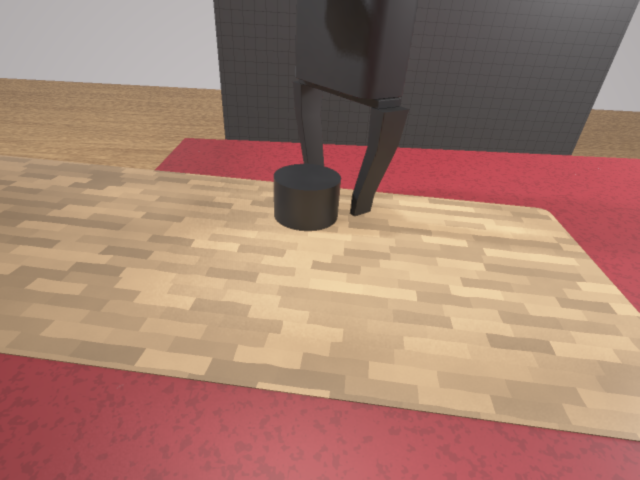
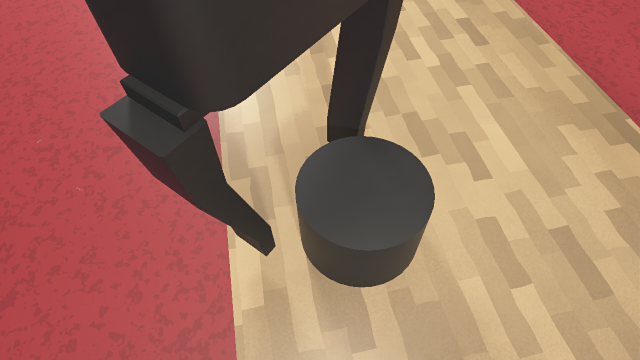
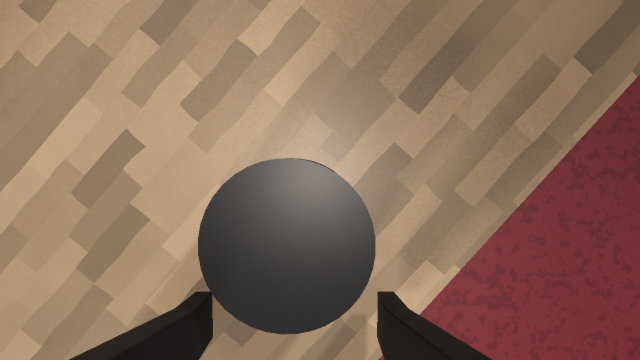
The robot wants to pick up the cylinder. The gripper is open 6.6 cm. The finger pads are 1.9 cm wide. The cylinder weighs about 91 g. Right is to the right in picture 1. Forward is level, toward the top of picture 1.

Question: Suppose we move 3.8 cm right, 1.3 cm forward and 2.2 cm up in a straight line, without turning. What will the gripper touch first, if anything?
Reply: Nothing
